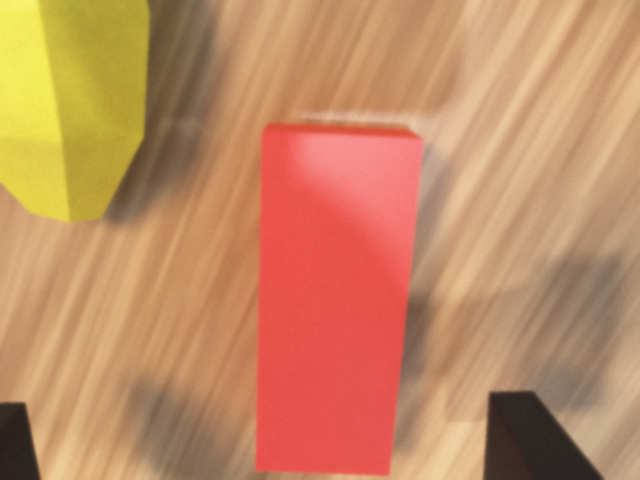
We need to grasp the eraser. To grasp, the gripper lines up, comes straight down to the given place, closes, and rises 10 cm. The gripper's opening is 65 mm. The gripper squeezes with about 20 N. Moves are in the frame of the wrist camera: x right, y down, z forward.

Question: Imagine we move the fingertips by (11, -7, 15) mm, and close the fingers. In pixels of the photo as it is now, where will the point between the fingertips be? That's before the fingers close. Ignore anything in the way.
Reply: (331, 387)

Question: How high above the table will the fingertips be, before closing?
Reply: 7 mm

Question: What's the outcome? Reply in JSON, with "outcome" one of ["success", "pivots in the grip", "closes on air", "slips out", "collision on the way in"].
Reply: {"outcome": "success"}
